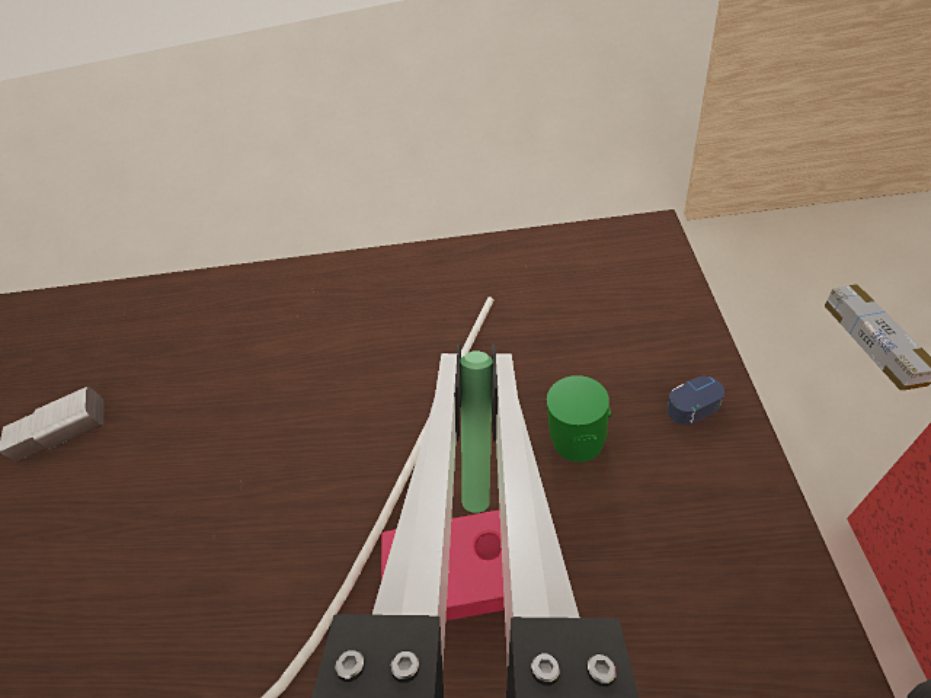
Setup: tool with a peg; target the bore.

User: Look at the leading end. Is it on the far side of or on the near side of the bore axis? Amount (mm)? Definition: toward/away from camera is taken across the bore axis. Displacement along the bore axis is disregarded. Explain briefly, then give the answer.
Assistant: Leading end at [475, 504], bore at [488, 545]
Gap along the axis ≈ 54.8 mm
Pushed straight in, it lands at [494, 558]
Its miss has a component of 15.1 px to the near side
Scale that way ≈ 2.16 px/mm
Offset = 15.1 / 2.16 = 7.0 mm
Answer: 7.0 mm to the near side
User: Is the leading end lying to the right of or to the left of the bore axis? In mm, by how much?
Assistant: 0.7 mm right
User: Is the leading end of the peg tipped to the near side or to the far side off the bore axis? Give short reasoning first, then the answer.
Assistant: Leading end at [475, 504]
50 mm back along its center line: [476, 394]
If it were straight, that would be at [450, 431]
The difference has a component of 31.8 px to the far side
At about 2.53 px/mm, that's 31.8 / 2.53 = 12.6 mm
Its top leans asin(12.6 / 50) = 15° that way, so its leading end points to the near side
Answer: Near side
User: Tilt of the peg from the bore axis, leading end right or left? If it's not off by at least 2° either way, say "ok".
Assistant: Left
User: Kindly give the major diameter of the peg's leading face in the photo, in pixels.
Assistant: 20
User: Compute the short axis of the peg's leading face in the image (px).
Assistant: 15
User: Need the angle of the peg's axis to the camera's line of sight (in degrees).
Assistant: 44
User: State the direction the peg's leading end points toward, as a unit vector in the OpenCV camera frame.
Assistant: [0.01, 0.88, 0.48]
